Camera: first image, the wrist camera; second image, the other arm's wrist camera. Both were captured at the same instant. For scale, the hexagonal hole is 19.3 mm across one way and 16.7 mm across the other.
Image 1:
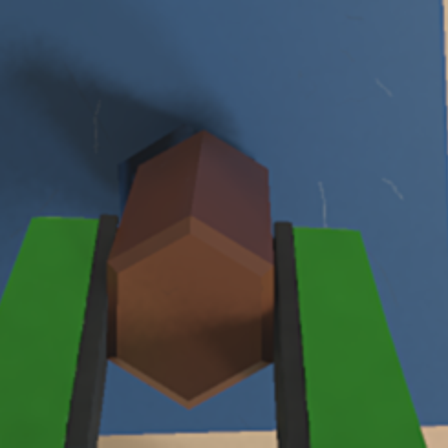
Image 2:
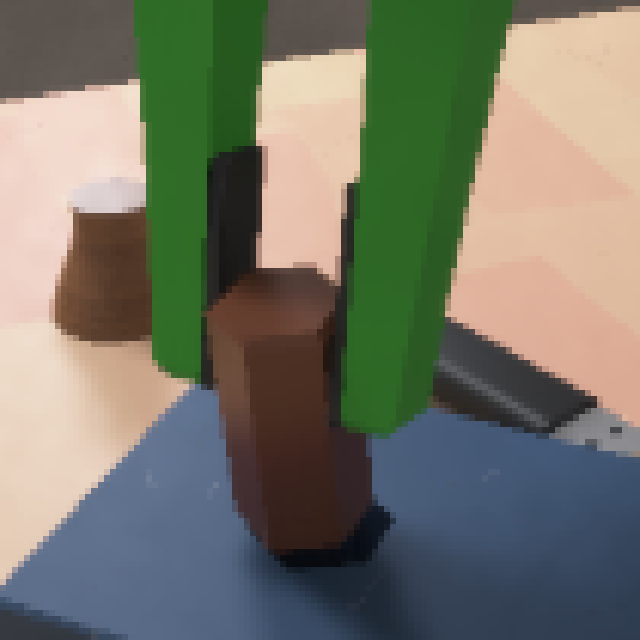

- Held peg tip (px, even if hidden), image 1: (203, 201)
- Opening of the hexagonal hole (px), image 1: (188, 200)
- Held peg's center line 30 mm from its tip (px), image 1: (191, 301)
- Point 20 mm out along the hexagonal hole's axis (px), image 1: (178, 283)
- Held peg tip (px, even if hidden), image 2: (304, 510)
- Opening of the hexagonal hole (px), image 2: (321, 524)
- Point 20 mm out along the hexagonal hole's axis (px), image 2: (317, 394)
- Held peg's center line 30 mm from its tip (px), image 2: (283, 325)
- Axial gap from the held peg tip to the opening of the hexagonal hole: 2.0 mm
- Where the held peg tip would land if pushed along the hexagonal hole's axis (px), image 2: (305, 523)
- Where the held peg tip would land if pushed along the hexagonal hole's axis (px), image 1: (204, 194)
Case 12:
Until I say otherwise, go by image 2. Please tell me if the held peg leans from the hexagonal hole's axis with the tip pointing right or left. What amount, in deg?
Right, 3°
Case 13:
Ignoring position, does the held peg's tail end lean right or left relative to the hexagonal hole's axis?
Left
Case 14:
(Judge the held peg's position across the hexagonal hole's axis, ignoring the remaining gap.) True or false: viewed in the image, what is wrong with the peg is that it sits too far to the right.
False
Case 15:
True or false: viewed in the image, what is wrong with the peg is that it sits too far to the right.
False
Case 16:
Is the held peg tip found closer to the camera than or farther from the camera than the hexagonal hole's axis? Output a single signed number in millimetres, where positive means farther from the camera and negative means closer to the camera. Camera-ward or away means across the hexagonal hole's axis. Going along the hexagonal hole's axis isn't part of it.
0.3
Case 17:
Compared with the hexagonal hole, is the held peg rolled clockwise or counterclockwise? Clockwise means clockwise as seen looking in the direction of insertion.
Clockwise
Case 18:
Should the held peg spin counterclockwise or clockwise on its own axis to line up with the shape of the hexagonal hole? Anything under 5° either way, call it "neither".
neither
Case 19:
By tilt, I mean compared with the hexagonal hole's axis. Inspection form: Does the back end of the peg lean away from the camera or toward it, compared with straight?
The back end leans 6° toward the camera.
